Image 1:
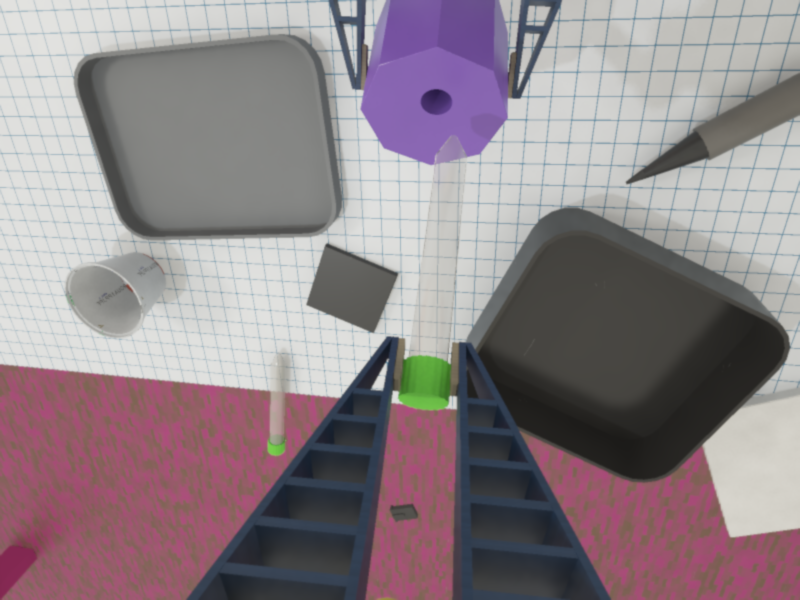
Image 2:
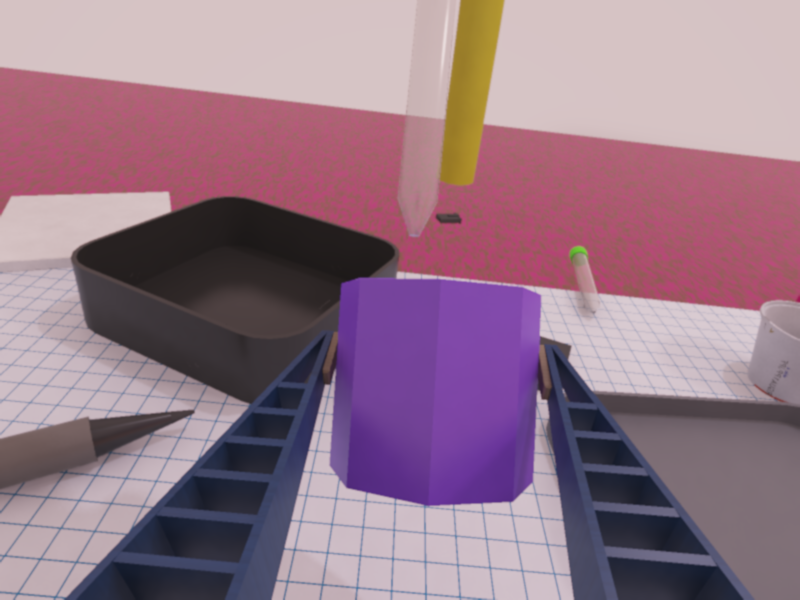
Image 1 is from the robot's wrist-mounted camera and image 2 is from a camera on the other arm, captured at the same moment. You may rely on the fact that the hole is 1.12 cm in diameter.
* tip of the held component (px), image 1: (453, 138)
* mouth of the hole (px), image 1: (436, 102)
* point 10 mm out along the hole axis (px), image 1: (434, 122)
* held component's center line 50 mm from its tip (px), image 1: (439, 259)
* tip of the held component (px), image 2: (414, 235)
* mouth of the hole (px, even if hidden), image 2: (437, 287)
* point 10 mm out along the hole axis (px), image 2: (439, 248)
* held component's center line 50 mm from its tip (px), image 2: (431, 53)
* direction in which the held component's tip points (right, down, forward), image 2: [-0.10, 0.99, -0.06]
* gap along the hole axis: 14 mm
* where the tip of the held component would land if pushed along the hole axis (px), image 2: (411, 286)
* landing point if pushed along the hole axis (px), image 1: (455, 110)
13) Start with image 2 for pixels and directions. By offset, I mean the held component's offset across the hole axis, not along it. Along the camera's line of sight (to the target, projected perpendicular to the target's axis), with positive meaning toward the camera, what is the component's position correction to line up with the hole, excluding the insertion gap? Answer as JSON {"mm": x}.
{"mm": 3}
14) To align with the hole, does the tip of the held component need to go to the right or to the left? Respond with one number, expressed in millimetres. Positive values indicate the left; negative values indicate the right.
-7
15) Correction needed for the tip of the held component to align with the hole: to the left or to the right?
right
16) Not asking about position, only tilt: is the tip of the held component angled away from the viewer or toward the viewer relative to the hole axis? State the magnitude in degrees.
0.0°
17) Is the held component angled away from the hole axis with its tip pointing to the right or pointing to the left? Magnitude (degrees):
left, 2.1°
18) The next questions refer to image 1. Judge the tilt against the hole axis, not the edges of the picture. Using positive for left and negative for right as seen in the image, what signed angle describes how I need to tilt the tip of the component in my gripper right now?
2.1°
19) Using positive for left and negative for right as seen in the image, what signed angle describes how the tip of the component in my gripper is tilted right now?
-2.1°
